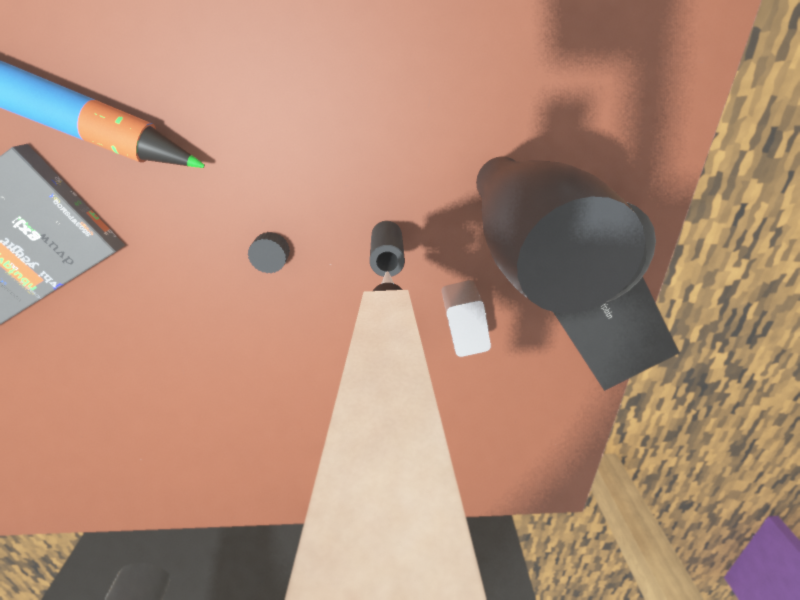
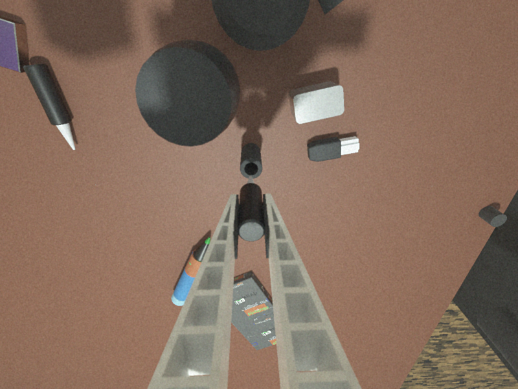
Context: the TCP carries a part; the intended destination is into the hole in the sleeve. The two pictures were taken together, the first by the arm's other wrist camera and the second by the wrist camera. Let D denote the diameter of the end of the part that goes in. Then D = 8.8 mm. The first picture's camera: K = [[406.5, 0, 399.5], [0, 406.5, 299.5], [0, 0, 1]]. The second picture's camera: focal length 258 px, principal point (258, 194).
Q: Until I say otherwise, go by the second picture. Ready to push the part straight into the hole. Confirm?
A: Yes. It's lined up and straight, so push it straight in.
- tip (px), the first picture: (387, 273)
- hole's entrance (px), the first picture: (387, 261)
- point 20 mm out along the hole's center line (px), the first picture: (387, 280)
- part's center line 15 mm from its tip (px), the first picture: (387, 289)
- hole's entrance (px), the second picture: (251, 169)
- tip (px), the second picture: (250, 177)
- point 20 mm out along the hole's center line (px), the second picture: (251, 181)
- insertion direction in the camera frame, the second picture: [-0.04, -0.50, 0.87]
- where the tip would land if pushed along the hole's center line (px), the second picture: (250, 169)
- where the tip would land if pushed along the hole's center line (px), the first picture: (387, 260)
